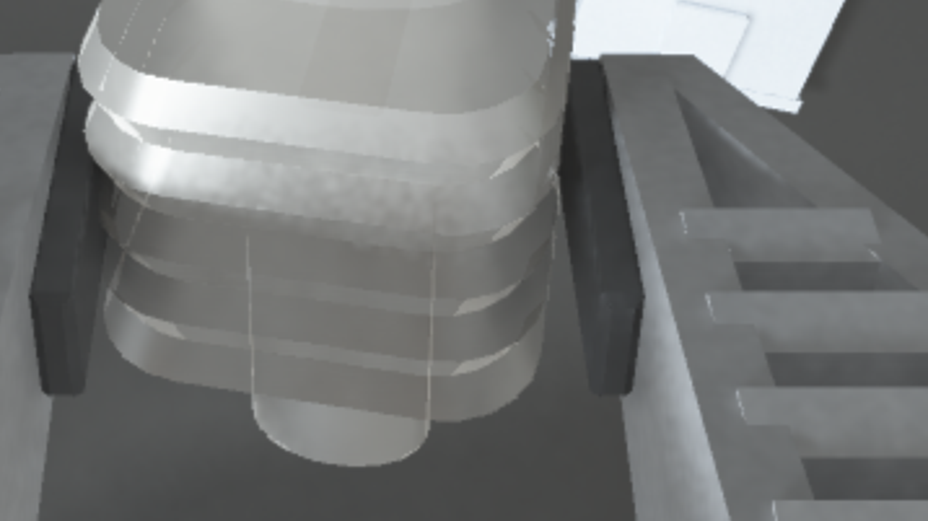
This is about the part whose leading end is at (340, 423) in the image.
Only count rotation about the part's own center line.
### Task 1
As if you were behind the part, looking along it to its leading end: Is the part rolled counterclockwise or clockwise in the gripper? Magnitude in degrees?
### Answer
10.9 degrees clockwise
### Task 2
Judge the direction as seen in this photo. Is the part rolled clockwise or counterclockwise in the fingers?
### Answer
clockwise
